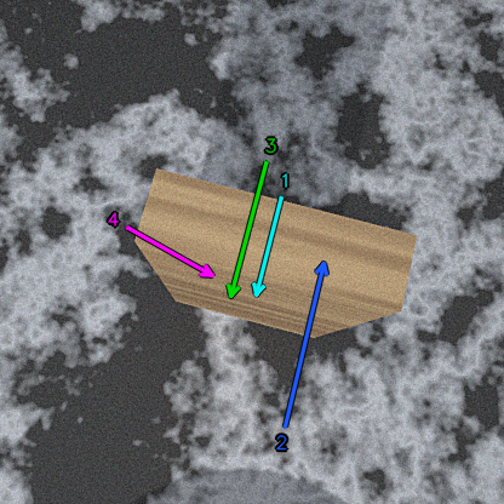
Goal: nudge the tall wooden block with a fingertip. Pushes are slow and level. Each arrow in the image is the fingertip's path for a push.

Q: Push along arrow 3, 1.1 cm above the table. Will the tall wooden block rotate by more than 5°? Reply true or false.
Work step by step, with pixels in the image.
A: The push goes from (266, 162) to (231, 296).
In the image, it goes mostly down.
The center of mass is at (258, 278). Projected to the push's height, it's at (250, 296).
The push's line passes left of the center of mass.
Pushing down, left of the center of mass, turns it counterclockwise.
Answer: true
